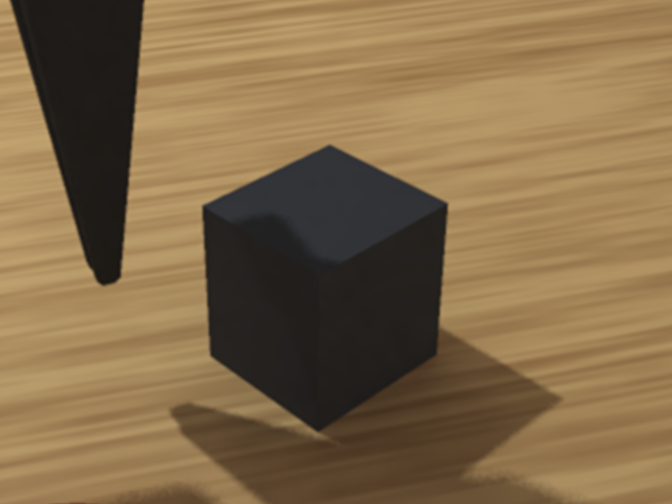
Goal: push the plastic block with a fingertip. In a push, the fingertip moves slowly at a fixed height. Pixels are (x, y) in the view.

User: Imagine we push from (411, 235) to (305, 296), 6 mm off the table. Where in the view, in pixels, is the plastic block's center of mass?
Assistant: (323, 283)

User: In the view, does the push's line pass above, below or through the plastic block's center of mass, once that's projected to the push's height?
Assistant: Above it

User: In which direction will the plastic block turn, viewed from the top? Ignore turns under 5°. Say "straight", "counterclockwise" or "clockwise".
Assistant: counterclockwise
